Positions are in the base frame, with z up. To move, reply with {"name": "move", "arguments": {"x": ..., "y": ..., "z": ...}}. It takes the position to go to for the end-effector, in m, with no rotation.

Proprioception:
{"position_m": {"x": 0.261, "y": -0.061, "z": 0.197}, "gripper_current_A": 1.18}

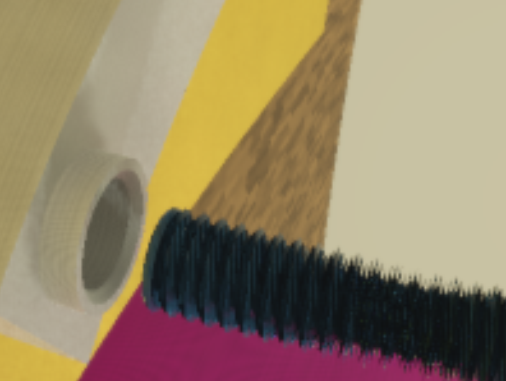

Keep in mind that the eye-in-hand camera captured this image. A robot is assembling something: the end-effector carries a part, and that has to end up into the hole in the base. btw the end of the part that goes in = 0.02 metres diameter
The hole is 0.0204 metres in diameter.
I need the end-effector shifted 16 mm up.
{"name": "move", "arguments": {"x": 0.261, "y": -0.061, "z": 0.213}}

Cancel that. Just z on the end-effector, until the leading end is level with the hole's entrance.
{"name": "move", "arguments": {"x": 0.261, "y": -0.061, "z": 0.190}}

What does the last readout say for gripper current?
1.18 A
